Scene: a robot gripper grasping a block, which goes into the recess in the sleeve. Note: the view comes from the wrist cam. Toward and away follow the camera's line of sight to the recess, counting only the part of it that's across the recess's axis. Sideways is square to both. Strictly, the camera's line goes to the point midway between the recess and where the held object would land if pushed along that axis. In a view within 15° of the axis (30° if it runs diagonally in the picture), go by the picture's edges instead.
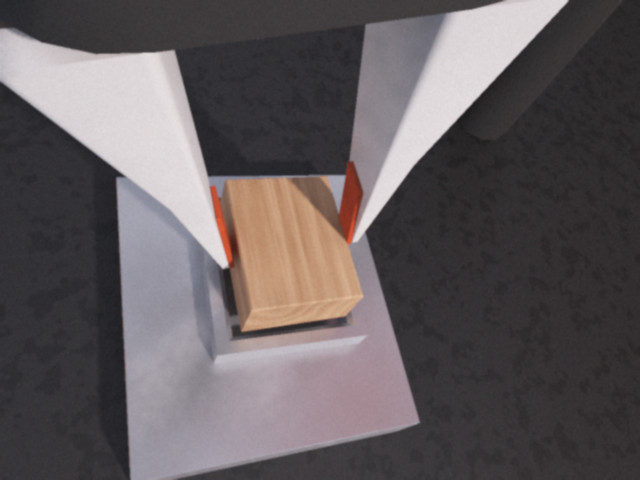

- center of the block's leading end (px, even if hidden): (280, 261)
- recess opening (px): (280, 260)
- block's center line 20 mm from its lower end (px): (291, 239)
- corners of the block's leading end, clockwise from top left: (220, 210), (312, 204), (342, 315), (242, 330)
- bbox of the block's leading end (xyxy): [220, 204, 342, 330]
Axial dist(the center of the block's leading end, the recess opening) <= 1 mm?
yes
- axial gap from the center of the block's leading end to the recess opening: 0 mm
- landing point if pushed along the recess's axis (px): (280, 262)
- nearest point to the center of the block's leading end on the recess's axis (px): (280, 260)
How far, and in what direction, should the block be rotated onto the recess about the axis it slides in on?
2 degrees clockwise
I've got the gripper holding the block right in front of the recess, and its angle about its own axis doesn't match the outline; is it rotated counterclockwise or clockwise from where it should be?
It's rotated 2° counterclockwise from where it should be.
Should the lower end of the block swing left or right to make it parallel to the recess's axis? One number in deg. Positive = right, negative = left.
0
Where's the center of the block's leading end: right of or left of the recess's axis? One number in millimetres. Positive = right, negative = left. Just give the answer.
0
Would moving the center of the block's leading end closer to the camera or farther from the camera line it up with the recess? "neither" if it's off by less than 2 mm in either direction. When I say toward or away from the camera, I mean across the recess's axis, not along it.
neither
